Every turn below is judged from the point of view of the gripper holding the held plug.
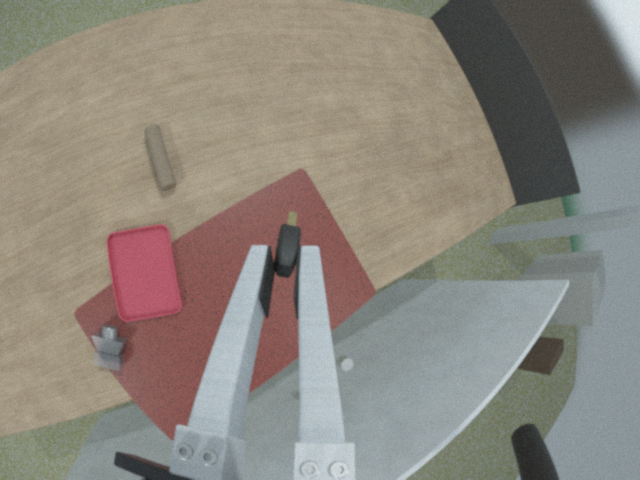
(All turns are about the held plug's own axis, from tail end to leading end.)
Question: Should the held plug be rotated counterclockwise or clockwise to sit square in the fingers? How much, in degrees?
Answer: 15.1° counterclockwise
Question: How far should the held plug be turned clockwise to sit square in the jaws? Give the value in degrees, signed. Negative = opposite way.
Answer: -15.1
